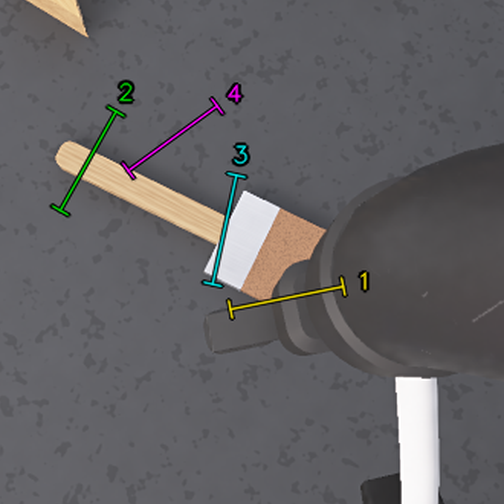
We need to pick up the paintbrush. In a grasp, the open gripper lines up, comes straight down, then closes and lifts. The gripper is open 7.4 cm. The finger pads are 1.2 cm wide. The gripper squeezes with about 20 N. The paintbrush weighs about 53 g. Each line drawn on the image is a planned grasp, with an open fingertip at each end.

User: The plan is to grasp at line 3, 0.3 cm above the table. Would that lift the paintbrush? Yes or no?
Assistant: Yes
